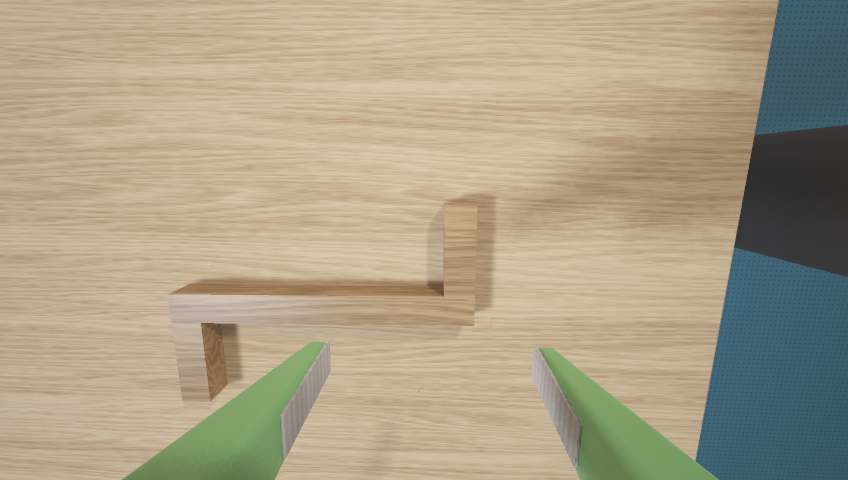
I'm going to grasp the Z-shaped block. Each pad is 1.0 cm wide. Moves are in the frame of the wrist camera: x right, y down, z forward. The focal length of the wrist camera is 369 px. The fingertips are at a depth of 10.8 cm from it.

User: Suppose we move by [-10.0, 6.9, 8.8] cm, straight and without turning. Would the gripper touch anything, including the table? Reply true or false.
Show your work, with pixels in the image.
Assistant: Path of the gripper's tip: [430, 358] to [240, 435]
Height above the table: 10.4 cm to 3.3 cm
Nothing is in the way.
Answer: false

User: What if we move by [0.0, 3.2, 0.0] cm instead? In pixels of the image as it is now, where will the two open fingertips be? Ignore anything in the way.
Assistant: [330, 466] and [532, 473]

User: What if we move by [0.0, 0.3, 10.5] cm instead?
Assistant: [376, 303] and [478, 305]

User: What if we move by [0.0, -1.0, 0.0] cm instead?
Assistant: [330, 319] and [532, 325]

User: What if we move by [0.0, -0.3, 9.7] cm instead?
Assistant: [374, 295] and [481, 298]
